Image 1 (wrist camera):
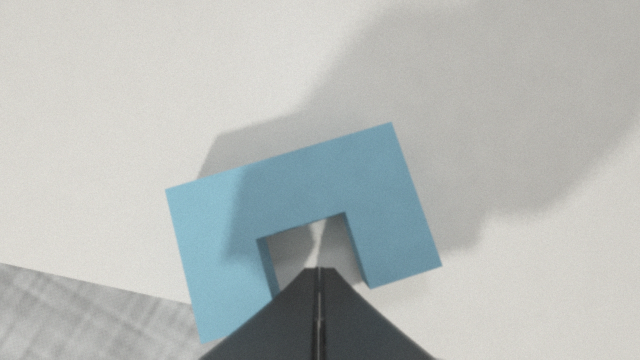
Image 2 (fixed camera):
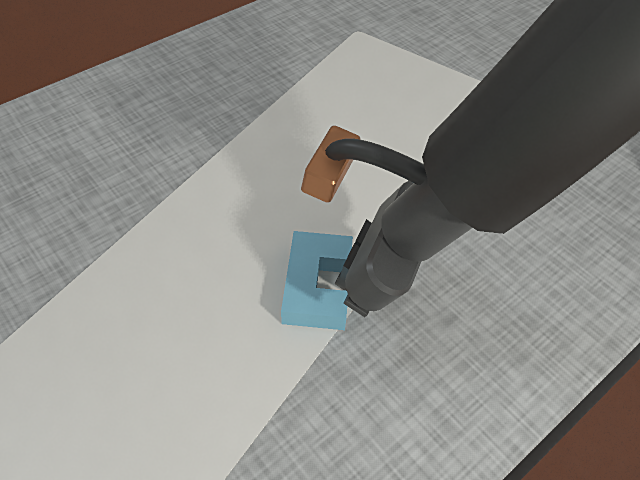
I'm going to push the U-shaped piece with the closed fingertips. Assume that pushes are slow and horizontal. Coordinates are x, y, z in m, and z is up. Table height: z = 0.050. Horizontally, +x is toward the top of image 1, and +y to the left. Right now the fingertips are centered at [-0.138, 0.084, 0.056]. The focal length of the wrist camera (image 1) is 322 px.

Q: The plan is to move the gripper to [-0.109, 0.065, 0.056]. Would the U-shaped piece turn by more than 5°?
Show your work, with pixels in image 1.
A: The push goes from [319, 285] to [367, 210].
In image 1, it goes mostly up.
The center of mass is at [300, 219].
The push's line passes right of the center of mass.
Pushing up, right of the center of mass, turns it counterclockwise.
Answer: Yes.
